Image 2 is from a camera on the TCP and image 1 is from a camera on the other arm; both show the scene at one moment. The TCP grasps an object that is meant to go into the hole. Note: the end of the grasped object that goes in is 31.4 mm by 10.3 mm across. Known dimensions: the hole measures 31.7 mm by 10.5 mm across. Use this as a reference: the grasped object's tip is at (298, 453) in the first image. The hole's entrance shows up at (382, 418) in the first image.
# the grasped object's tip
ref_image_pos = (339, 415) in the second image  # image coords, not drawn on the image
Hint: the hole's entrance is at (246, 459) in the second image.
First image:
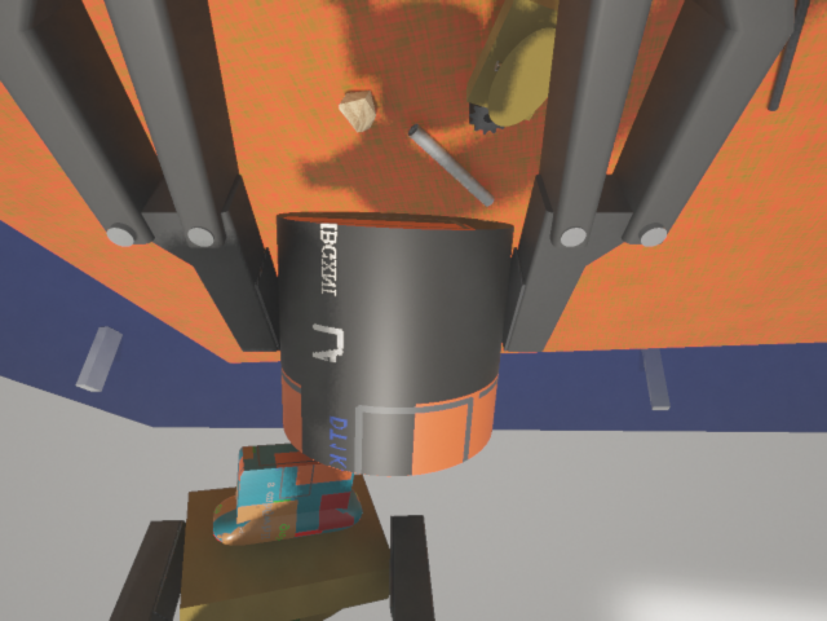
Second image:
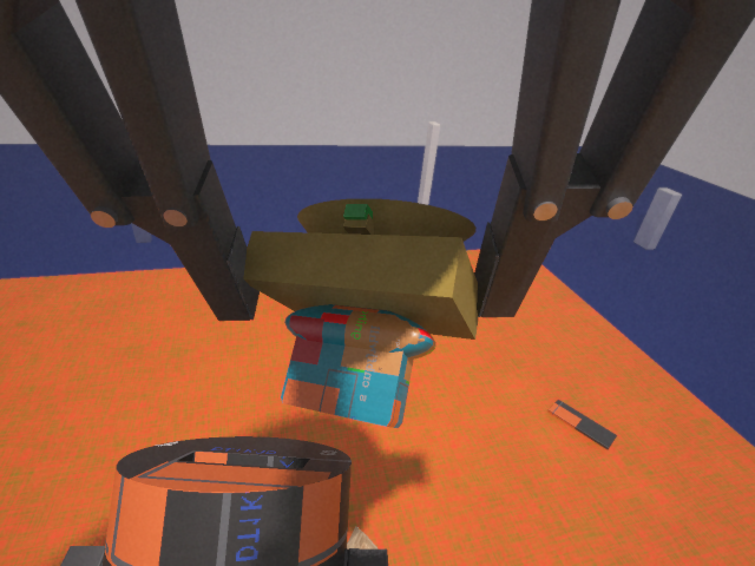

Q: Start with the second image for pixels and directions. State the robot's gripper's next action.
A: Tilt the object's tail end 9.8 degrees to the left and 5.6 degrees nearer to the camera, pivoting on its tip. Roll it 19.4 degrees anticlockwise, as seen from its tail end. Move the object 23 mm to the left and 4 mm further from the camera. Then slide it straight in.

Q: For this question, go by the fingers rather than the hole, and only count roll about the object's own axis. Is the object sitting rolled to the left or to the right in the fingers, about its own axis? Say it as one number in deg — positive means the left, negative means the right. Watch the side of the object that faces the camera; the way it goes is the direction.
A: 19.6
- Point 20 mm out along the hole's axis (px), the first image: (380, 480)
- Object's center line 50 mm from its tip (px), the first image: (282, 574)
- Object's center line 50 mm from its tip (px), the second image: (377, 243)
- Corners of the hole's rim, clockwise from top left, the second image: (176, 460), (195, 451), (310, 458), (302, 468)
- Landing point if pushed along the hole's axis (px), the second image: (336, 464)
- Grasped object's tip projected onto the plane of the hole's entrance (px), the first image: (297, 414)

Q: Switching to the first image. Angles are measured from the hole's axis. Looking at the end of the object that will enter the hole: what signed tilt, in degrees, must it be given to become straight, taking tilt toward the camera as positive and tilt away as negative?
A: -8.3°
